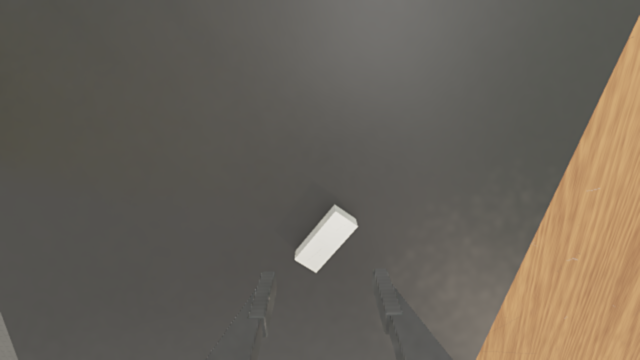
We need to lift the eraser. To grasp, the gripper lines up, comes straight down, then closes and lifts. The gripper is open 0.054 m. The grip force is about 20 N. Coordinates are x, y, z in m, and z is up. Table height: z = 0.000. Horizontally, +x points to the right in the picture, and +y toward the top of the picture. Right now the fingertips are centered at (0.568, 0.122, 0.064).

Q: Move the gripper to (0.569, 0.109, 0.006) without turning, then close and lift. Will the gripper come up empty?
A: No

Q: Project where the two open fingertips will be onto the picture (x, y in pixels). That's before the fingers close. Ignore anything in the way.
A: (289, 240) and (358, 239)

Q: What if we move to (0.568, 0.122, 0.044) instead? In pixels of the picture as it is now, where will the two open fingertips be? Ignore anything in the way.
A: (280, 258) and (365, 255)

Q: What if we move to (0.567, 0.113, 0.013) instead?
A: (286, 242) and (357, 240)

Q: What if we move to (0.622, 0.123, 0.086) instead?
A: (381, 310) and (493, 307)

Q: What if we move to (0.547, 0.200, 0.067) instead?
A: (218, 143) and (338, 140)

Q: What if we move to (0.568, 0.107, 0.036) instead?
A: (283, 268) and (362, 266)

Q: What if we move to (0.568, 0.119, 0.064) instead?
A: (276, 284) and (371, 281)
